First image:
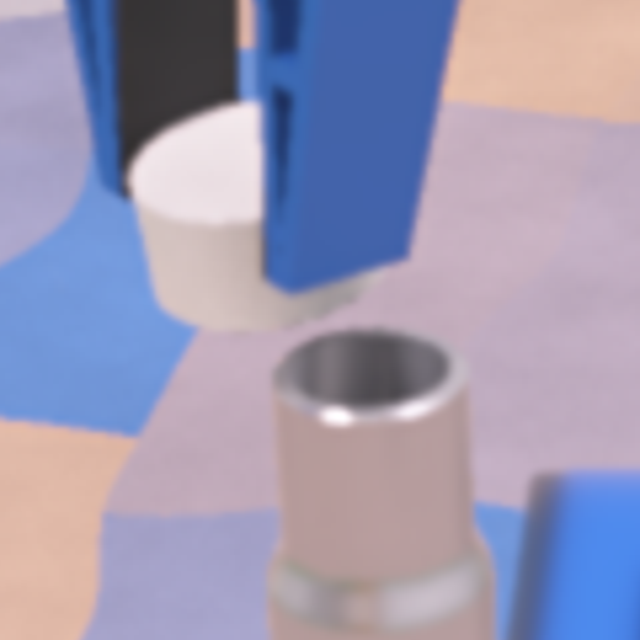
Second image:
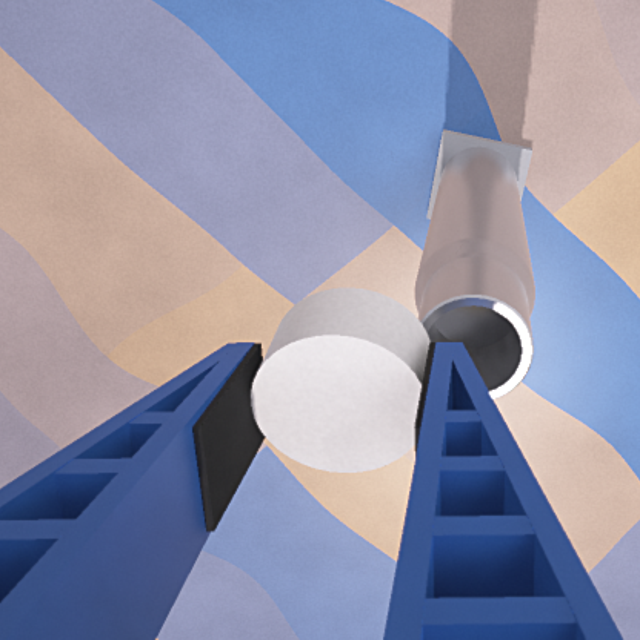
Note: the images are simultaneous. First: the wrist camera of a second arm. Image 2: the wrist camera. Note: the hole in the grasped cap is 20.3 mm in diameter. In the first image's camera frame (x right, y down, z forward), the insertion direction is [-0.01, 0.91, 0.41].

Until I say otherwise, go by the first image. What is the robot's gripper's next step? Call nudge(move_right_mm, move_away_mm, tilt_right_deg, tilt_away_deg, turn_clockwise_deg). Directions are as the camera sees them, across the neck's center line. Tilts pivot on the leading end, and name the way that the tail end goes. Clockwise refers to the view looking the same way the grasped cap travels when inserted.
nudge(8.6, -15.3, 7, 4, 0)
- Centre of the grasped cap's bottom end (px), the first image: [273, 269]
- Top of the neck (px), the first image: [370, 369]
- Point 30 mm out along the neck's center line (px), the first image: [355, 77]
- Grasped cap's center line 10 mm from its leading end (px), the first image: [256, 180]
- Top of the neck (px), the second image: [473, 351]
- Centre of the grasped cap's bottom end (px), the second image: [354, 354]
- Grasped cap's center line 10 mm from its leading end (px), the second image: [342, 397]
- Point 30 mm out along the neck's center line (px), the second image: [469, 469]
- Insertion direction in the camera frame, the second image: [-0.03, -0.35, 0.94]
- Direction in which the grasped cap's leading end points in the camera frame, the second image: [-0.03, -0.48, 0.88]
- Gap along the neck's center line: 4 mm
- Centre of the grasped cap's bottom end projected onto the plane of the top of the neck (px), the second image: [358, 343]
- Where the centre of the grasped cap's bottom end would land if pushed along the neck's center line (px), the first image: [276, 303]
